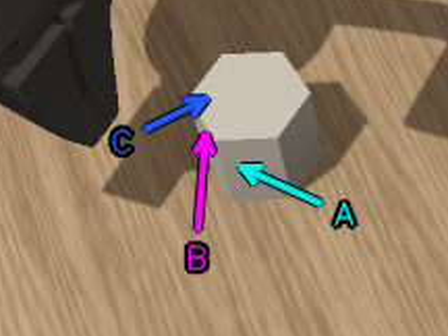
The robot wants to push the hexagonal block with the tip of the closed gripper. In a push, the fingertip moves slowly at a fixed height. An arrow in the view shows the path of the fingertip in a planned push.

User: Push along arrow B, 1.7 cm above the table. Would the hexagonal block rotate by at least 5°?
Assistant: Yes
